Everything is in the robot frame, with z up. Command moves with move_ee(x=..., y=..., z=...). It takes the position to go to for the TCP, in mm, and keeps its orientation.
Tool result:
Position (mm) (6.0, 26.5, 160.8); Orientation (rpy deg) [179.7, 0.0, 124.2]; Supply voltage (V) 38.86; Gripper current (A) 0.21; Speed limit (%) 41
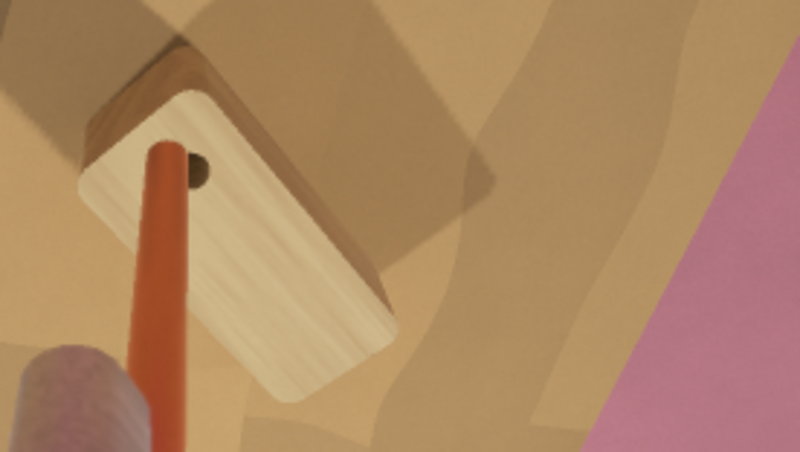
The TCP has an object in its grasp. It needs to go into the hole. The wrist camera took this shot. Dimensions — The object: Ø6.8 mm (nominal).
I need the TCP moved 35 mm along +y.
move_ee(x=6.0, y=61.5, z=160.8)
